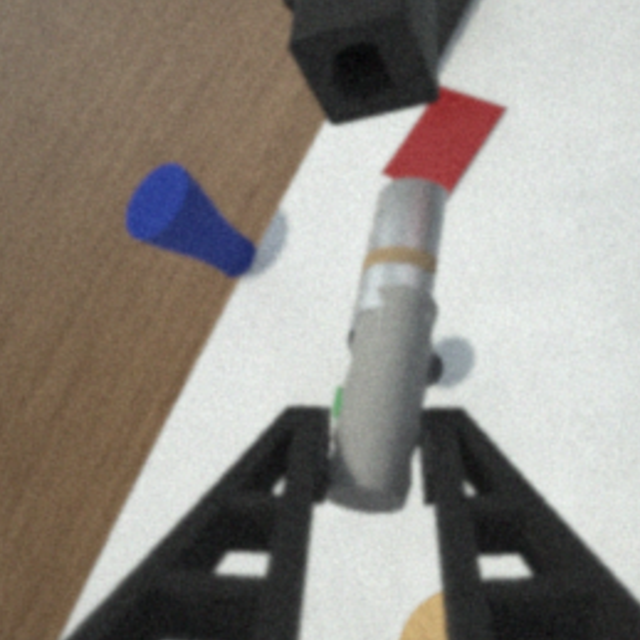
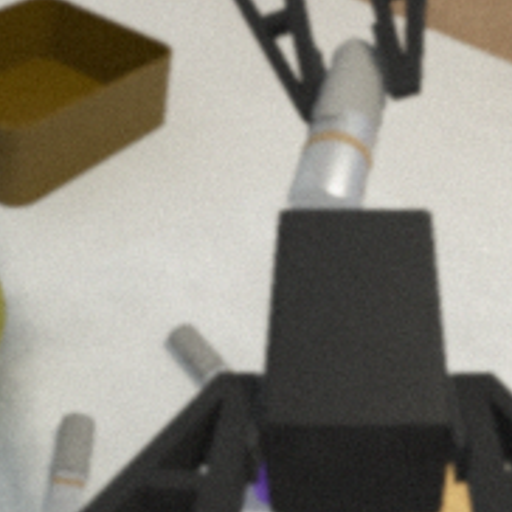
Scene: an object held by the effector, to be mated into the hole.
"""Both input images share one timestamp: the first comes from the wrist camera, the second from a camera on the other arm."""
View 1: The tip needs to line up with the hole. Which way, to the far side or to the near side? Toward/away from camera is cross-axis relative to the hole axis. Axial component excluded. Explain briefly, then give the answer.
View 1: tip at (417,202), hole at (365,72)
View 2: tip at (320,216), hole at (355,264)
Let g be the gap along the axis, d the offset away from view 1's camera, and s the offset to the right in view 1
s ≈ 8.2 mm
In view 1 it looks 18.5 mm out along the axis: 0.66 g + 0.75 d - 0.04 s = 18.5
In view 2 it looks 7.3 mm out along the axis: 0.7 g - 0.67 d - 0.24 s = 7.3
Solving: g = 20.2 mm, d = 7.3 mm
So: near side

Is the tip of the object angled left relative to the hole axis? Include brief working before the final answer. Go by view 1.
Tip at (417,202)
30 mm back along its center line: (384,389)
If it were straight, that would be at (418,386)
The difference has a component of 33.4 px left
At about 7.91 px/mm, that's 33.4 / 7.91 = 4.2 mm
Its rear end leans asin(4.2 / 30) = 8° that way, so its tip points right
So: no

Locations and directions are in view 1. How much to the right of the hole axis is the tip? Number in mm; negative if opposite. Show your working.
Tip at (417,202), hole at (365,72)
Gap along the axis ≈ 20.2 mm
Pushed straight in, it lands at (416,107)
Its miss has a component of 51.1 px right
Scale that way ≈ 6.22 px/mm
Offset = 51.1 / 6.22 = 8.2 mm
So: 8.2

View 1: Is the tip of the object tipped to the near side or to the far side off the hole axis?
near side

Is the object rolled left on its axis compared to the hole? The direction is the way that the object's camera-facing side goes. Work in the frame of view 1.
no

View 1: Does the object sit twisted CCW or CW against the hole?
It sits twisted 32° CW.

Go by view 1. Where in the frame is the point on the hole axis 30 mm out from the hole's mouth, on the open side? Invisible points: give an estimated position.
(357,223)

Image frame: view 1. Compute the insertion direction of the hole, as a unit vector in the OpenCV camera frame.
[0.02, -0.77, 0.64]

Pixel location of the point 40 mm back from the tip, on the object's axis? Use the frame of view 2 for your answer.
(359,79)

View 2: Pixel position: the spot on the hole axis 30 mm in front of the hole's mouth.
(355,129)

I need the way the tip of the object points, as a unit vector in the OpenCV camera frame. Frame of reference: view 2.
[-0.12, 0.56, -0.82]

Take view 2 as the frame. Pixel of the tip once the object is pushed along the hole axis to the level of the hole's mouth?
(316,313)
